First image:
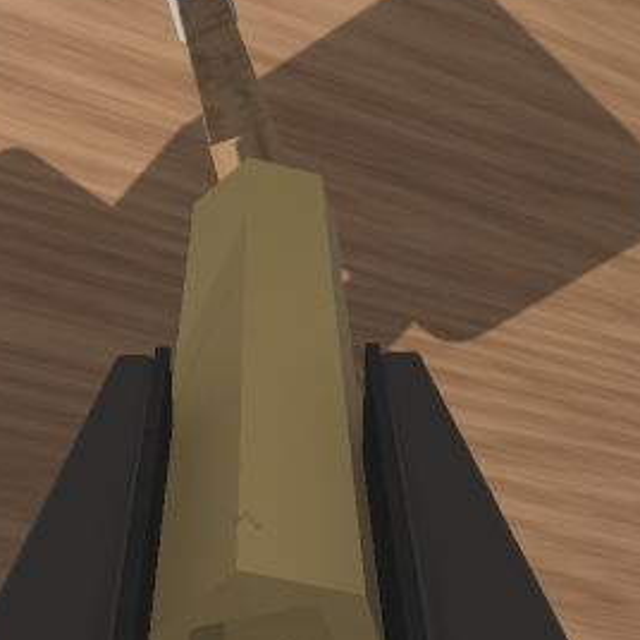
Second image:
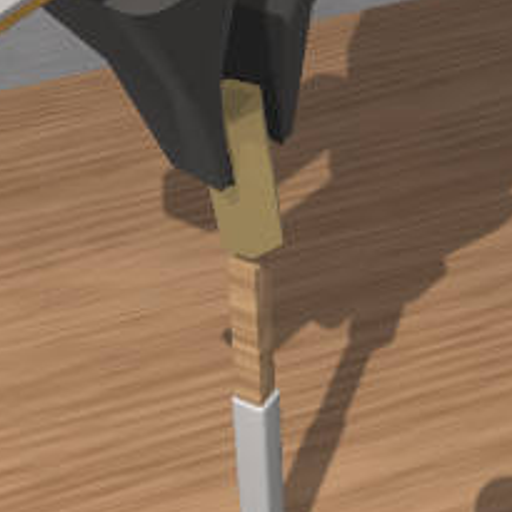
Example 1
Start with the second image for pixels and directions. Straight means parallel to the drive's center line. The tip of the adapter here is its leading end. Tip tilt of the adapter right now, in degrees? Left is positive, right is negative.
-6°

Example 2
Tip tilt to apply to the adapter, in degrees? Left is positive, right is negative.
+6°

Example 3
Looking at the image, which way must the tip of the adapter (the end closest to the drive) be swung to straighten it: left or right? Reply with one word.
left

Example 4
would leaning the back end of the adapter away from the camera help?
yes

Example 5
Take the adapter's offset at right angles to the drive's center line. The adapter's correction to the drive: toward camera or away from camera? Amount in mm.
Away from camera, 0.7 mm.

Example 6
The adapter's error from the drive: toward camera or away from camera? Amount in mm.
Toward camera, 0.7 mm.

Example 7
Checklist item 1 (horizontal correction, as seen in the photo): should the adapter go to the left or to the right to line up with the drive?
Left

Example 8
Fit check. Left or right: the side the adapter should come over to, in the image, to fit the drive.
Left
